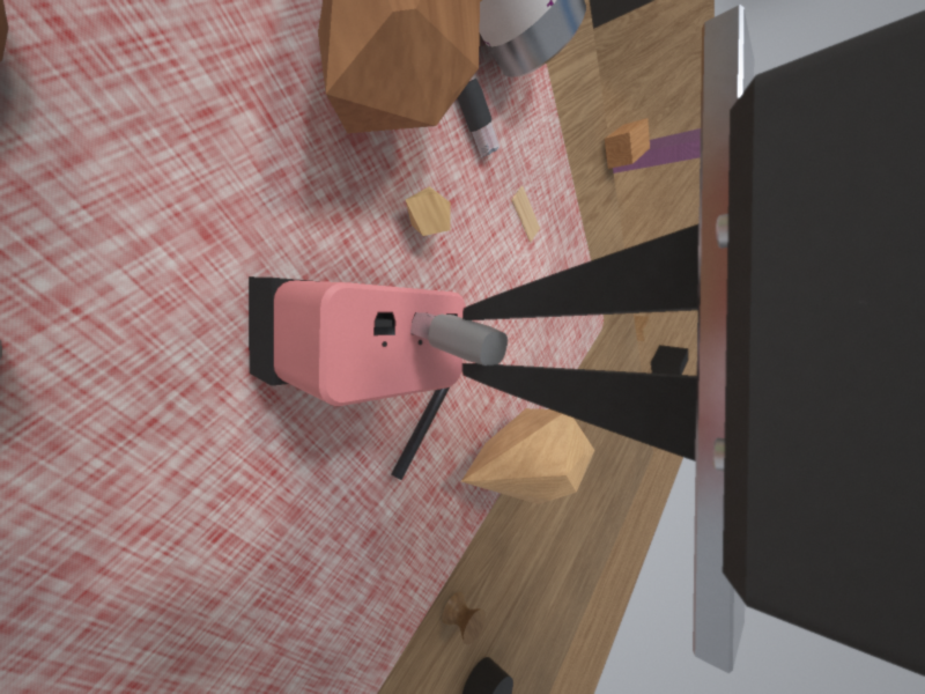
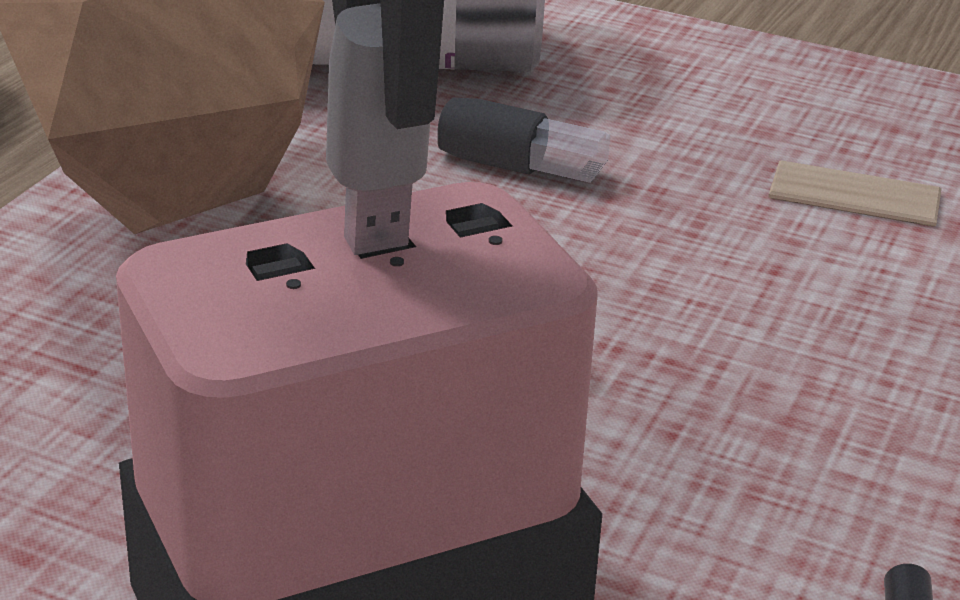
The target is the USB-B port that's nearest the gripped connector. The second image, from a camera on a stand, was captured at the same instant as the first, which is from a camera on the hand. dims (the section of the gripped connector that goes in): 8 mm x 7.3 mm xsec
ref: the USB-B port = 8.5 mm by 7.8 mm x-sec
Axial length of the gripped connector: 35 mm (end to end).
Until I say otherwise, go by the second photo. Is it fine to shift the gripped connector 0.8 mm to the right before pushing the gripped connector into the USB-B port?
No. Tilt the gripped connector's back end 2° to the left and 7° further from the camera, pivoting on its tip. Turn it 2° anticlockwise, as seen from its back end. Then make that move, and slide it straight in.
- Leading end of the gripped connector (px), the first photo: (420, 322)
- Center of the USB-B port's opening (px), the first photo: (421, 323)
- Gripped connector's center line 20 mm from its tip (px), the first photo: (459, 336)
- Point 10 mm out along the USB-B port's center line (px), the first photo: (440, 326)
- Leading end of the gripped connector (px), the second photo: (372, 235)
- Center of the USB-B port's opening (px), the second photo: (378, 239)
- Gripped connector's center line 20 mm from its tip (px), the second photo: (378, 118)
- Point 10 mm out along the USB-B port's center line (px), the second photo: (378, 177)
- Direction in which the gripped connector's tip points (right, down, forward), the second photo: [-0.08, 0.76, 0.64]
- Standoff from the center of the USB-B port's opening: 0.6 mm
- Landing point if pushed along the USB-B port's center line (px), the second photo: (372, 239)
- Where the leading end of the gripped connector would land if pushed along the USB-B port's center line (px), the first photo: (419, 322)
